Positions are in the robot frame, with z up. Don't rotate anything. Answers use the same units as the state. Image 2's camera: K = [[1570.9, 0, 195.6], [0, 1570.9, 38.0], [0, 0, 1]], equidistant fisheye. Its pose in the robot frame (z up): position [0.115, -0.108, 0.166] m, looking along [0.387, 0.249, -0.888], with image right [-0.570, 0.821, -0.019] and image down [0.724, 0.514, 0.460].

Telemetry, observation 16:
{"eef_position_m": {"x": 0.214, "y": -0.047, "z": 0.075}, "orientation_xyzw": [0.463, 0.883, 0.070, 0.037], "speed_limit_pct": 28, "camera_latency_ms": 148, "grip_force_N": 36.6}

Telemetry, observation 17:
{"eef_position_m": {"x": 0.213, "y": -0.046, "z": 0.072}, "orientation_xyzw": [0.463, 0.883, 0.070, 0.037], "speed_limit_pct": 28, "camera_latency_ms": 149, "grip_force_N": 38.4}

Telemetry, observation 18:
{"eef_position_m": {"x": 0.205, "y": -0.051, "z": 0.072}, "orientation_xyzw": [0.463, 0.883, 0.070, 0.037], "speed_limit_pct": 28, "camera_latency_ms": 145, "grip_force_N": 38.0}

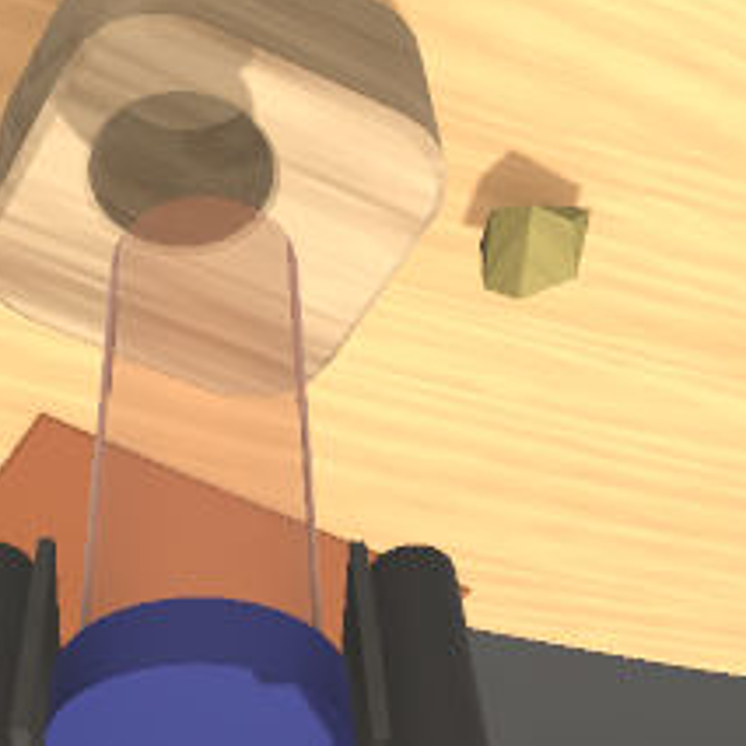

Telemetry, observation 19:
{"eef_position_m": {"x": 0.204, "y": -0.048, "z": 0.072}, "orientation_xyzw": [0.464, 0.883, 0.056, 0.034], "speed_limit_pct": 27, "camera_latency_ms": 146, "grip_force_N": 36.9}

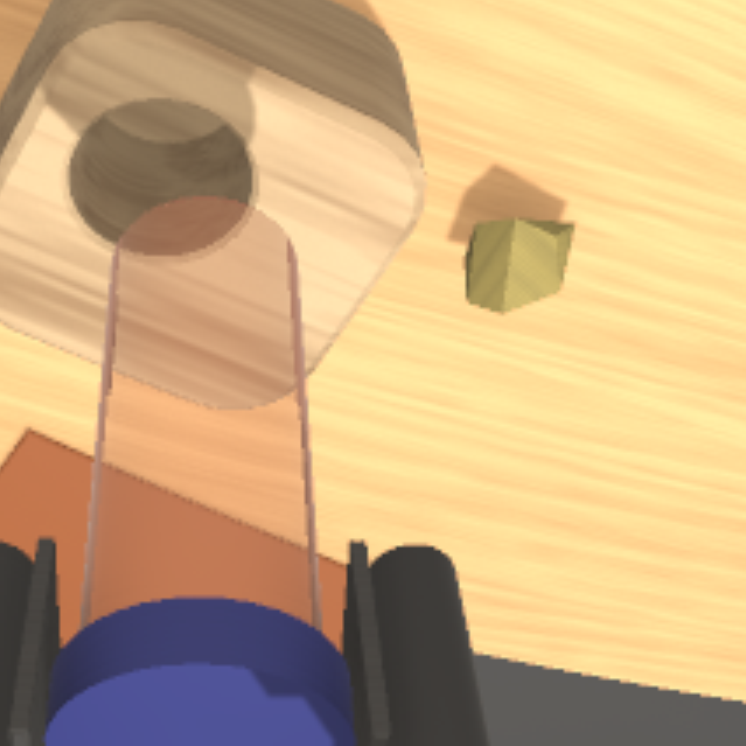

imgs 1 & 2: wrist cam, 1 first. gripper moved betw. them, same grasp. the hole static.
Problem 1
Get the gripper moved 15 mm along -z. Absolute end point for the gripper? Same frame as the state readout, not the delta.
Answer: {"x": 0.204, "y": -0.048, "z": 0.057}
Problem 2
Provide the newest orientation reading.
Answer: [0.464, 0.883, 0.056, 0.034]
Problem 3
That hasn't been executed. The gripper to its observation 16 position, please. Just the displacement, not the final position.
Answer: {"x": 0.010, "y": 0.001, "z": 0.003}
